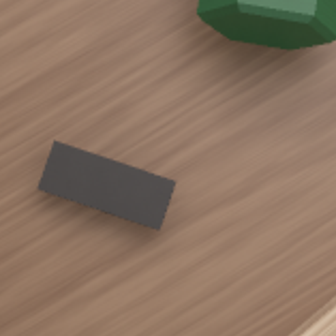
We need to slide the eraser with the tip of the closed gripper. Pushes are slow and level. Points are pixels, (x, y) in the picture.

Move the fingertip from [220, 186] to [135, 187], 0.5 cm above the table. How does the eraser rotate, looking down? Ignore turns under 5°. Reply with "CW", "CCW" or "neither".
neither
